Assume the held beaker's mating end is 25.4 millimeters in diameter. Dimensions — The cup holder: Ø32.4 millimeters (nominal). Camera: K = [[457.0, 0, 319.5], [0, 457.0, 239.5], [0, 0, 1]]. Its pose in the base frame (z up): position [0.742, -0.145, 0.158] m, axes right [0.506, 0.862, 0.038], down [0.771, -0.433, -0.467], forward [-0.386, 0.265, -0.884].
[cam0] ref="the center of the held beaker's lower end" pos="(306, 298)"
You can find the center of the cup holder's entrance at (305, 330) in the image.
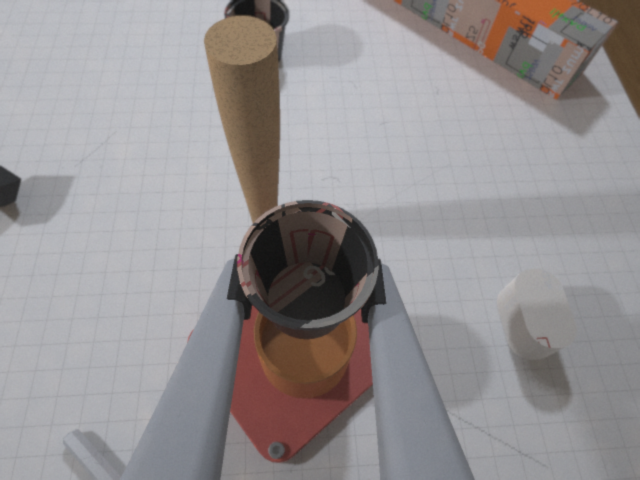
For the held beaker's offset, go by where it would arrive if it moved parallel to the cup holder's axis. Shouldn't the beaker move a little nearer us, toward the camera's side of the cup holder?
Yes

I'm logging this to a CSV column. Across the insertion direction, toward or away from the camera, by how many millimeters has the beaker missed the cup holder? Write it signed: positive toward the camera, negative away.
-2.7

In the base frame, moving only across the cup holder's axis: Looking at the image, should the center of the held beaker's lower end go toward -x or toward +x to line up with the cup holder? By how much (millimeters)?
2.3 mm +x

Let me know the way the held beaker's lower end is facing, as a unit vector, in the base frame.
[0.00, 0.00, -1.00]

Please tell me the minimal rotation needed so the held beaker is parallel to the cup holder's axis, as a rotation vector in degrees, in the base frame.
[0, 0, 0]

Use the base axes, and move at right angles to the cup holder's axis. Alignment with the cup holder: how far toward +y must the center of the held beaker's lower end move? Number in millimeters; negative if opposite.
-1.4
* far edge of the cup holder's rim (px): (307, 287)
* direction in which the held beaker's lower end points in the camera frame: [-0.04, 0.47, 0.88]
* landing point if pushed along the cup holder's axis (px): (305, 322)
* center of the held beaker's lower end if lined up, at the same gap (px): (306, 307)
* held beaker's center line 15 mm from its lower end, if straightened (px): (307, 279)
